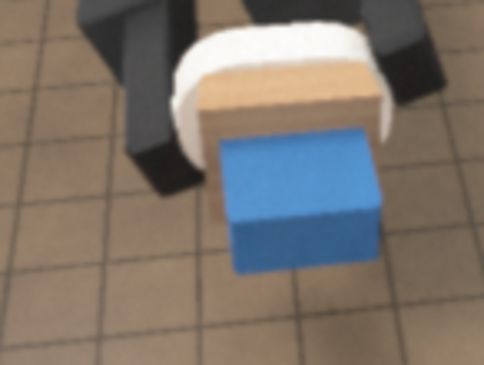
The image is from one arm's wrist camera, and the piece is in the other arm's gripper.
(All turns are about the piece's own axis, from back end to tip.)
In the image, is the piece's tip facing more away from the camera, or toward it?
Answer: toward
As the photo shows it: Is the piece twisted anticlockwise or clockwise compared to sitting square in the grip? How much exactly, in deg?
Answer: 21 degrees clockwise
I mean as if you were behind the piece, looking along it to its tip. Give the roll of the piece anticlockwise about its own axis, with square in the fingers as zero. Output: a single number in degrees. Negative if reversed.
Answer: 21
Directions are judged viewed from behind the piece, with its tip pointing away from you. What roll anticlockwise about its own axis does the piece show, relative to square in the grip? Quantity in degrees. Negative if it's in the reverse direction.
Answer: 21
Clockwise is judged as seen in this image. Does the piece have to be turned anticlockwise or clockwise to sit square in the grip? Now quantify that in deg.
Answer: 21 degrees anticlockwise
